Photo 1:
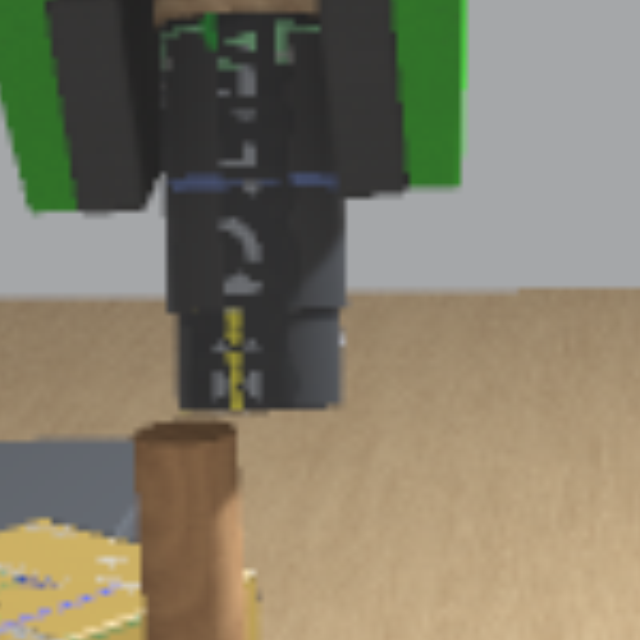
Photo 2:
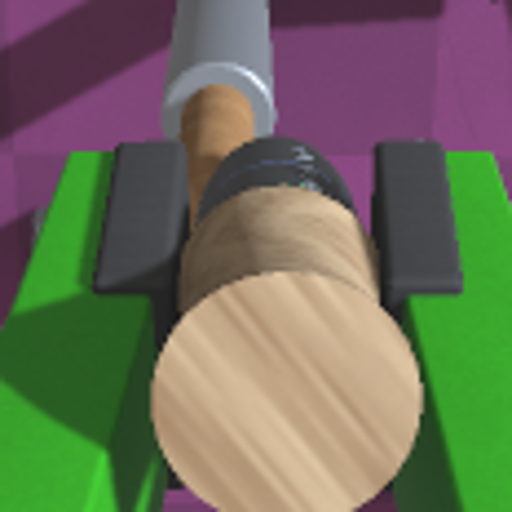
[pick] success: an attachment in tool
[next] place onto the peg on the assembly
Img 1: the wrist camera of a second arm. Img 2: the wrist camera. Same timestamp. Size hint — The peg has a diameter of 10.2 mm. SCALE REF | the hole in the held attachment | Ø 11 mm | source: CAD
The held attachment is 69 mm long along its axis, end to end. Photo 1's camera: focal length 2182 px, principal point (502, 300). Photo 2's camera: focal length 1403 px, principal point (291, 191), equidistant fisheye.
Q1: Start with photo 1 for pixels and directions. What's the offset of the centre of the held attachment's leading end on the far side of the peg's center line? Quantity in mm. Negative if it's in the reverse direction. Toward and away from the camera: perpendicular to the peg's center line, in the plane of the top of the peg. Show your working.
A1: Photo 1: leading end at (260, 408), peg at (184, 432)
Photo 2: leading end at (275, 203), peg at (213, 213)
Let g be the gap along the axis, d the offset away from photo 1's camera, and s the offset to the right in photo 1
s ≈ 7.6 mm
In photo 1 it looks 1.8 mm out along the axis: 0.97 g + 0.25 d = 1.8
In photo 2 it looks -1.4 mm out along the axis: 0.41 g - 0.89 d - 0.2 s = -1.4
Solving: g = 1.7 mm, d = 0.6 mm
=> 0.6
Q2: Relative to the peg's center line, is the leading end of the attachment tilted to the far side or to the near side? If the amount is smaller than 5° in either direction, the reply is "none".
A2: Near side
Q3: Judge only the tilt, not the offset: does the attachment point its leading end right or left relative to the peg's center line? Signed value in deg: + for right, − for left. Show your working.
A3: Leading end at (260, 408)
30 mm back along its center line: (251, 107)
If it were straight, that would be at (245, 108)
The difference has a component of 7.1 px right
At about 10.24 px/mm, that's 7.1 / 10.24 = 0.7 mm
Its back end leans asin(0.7 / 30) = 1° that way, so its leading end points left
=> -1
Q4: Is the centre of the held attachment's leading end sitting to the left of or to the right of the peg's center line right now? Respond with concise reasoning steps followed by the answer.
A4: Leading end at (260, 408), peg at (184, 432)
Gap along the axis ≈ 1.7 mm
Pushed straight on, it lands at (261, 425)
Its miss has a component of 77.4 px right
Scale that way ≈ 10.16 px/mm
Offset = 77.4 / 10.16 = 7.6 mm
=> Right
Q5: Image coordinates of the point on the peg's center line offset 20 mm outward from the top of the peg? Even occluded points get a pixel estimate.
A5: (173, 232)
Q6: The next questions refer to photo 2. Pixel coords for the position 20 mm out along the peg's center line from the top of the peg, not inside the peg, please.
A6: (210, 289)
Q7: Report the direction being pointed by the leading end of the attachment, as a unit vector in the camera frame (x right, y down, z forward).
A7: [-0.02, -0.20, 0.98]
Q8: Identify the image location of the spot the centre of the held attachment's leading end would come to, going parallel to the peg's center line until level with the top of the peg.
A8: (274, 197)
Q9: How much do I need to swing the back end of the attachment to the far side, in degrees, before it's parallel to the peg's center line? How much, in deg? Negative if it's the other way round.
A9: 12
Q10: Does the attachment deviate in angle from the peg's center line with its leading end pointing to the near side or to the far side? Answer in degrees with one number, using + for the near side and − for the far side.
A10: -12
